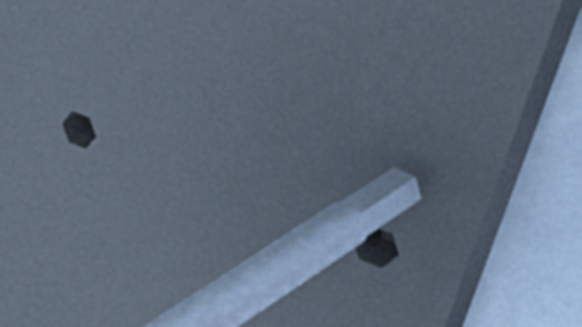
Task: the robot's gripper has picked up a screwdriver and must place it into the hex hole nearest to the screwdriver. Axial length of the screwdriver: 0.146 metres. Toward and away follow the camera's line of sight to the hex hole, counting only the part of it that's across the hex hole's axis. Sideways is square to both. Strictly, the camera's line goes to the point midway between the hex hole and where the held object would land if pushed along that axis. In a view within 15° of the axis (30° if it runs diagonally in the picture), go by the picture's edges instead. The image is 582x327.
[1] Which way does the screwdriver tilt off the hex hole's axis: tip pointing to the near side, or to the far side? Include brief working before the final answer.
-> If it were straight, the screwdriver would be seen about 34° from end-on
It's seen about 42° from end-on
Its tail end leans 42 - 34 = 8° to the far side, so its tip points to the near side
Final answer: Near side
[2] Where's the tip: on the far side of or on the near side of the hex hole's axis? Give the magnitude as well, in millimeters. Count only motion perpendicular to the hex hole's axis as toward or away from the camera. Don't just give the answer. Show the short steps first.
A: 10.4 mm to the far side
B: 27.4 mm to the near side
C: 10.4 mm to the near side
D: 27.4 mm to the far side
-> Tip at [401, 187], hex hole at [375, 246]
Gap along the axis ≈ 3.3 mm
Pushed straight in, it lands at [414, 176]
Its miss has a component of 78.7 px to the near side
Scale that way ≈ 7.56 px/mm
Offset = 78.7 / 7.56 = 10.4 mm
Final answer: C
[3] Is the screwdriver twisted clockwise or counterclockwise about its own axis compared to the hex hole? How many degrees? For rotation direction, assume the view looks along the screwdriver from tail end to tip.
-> 2° clockwise
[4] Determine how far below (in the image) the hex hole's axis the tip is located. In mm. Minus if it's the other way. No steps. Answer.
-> -3.2
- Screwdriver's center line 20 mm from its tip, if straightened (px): [312, 261]
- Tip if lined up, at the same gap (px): [362, 257]
